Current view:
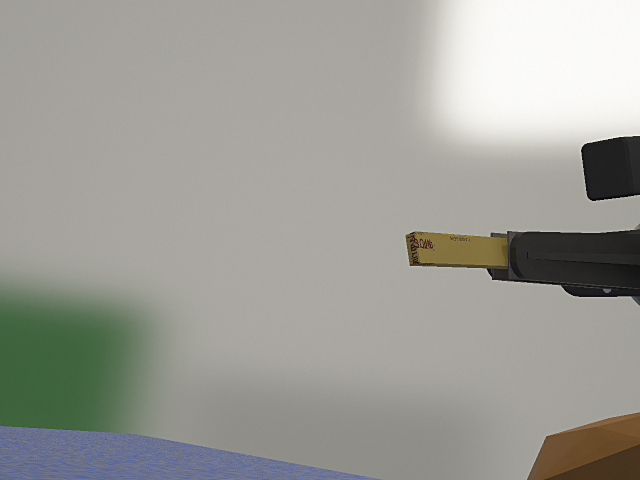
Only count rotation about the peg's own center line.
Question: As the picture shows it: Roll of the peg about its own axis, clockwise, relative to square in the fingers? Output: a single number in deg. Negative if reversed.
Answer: -10
